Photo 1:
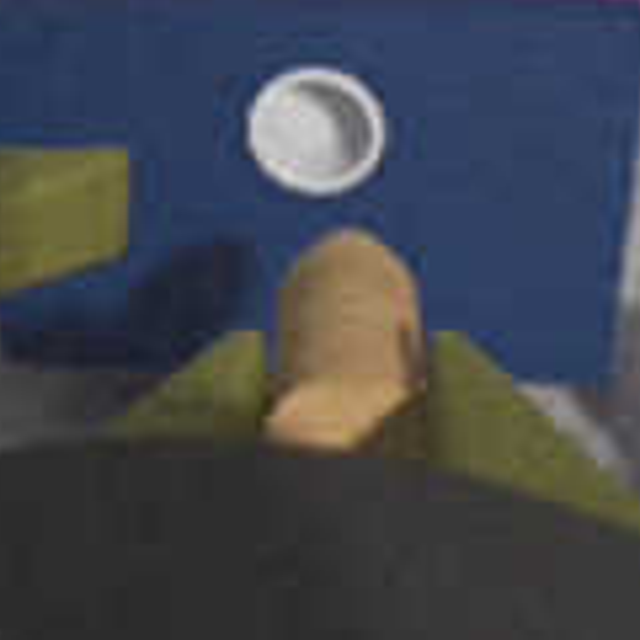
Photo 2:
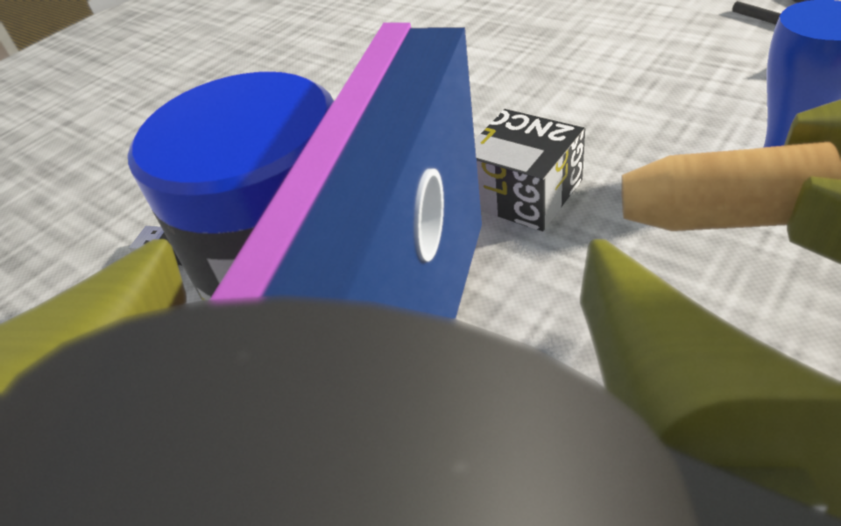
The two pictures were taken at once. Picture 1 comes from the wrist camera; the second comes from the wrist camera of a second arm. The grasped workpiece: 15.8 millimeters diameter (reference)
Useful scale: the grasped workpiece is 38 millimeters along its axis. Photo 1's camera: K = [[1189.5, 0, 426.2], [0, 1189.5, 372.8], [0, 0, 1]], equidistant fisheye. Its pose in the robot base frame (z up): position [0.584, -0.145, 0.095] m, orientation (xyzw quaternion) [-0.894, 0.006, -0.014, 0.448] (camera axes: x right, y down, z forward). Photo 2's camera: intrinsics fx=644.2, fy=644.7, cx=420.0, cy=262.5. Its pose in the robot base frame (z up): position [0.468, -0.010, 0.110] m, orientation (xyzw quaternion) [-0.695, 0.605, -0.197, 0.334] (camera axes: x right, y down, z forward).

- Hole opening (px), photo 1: [315, 132]
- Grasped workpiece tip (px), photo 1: [346, 264]
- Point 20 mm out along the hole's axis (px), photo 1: [298, 194]
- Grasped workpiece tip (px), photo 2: [622, 196]
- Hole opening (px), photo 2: [431, 215]
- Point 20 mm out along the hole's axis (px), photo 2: [522, 221]
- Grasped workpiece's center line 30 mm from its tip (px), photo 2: [779, 186]
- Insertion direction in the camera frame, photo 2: [-0.96, -0.09, 0.27]
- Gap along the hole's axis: 40.0 mm
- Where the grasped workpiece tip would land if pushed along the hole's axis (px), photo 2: [439, 186]
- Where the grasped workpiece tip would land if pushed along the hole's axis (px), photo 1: [371, 126]

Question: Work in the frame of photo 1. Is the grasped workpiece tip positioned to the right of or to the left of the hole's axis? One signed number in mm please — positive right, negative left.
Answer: 8.0

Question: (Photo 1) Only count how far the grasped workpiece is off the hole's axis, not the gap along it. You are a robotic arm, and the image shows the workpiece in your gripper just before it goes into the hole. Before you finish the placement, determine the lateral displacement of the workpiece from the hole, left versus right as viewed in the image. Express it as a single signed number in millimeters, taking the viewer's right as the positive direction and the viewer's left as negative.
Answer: +8.0 mm

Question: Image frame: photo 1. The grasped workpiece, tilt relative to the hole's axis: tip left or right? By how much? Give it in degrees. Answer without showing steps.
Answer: Left, 4.4°

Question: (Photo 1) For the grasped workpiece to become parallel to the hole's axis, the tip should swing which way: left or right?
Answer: Right

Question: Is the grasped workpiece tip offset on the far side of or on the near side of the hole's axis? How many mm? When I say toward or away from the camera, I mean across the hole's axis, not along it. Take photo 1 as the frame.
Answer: Near side, 3.1 mm

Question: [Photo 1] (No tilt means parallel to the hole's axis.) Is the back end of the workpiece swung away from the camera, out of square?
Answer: No

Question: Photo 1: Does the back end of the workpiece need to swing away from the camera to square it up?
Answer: Yes
